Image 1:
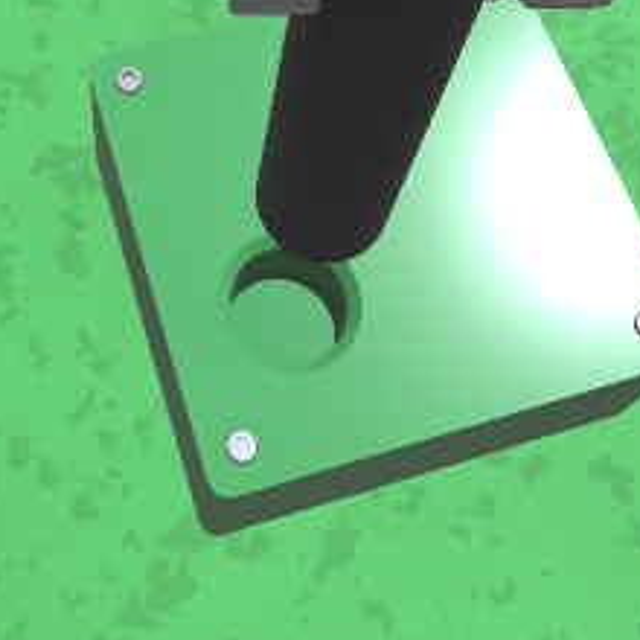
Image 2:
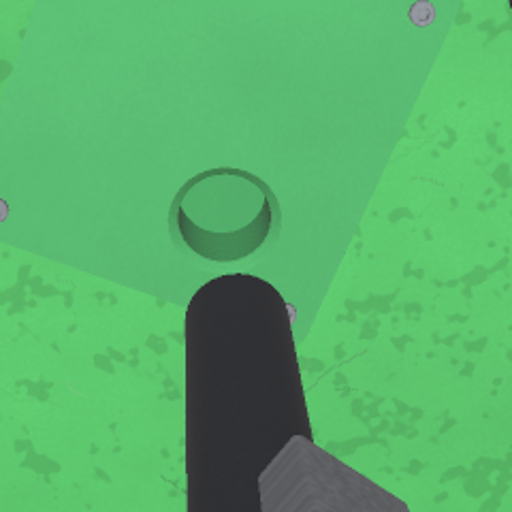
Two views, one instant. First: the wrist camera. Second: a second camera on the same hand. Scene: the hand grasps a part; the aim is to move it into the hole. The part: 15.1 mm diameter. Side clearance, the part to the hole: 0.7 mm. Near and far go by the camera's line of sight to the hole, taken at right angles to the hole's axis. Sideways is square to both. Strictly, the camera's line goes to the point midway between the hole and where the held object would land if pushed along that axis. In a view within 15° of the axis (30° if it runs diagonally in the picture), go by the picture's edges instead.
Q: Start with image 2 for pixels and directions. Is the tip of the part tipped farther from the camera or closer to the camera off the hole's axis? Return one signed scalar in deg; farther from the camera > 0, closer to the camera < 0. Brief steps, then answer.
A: If it were straight, the part would be seen about 25° from end-on
It's seen about 25° from end-on
Its tail end leans 25 - 25 = 0°
=> 0

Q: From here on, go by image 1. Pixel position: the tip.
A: (322,198)

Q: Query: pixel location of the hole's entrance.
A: (289,301)

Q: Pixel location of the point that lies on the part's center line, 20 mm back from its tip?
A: (344,126)

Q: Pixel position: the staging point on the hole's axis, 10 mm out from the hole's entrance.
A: (296,278)

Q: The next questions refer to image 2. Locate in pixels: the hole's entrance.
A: (224,221)

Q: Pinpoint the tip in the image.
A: (236,321)

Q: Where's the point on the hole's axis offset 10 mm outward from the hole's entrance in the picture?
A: (226,242)

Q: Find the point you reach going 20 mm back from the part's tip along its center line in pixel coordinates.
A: (243,386)

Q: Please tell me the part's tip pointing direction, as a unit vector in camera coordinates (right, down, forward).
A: [0.00, -0.33, 0.94]

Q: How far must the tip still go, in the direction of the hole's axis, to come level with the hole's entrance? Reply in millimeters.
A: 40.9 mm

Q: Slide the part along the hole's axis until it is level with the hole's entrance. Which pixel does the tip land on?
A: (227,223)

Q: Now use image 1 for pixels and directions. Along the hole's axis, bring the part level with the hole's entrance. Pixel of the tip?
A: (289,304)
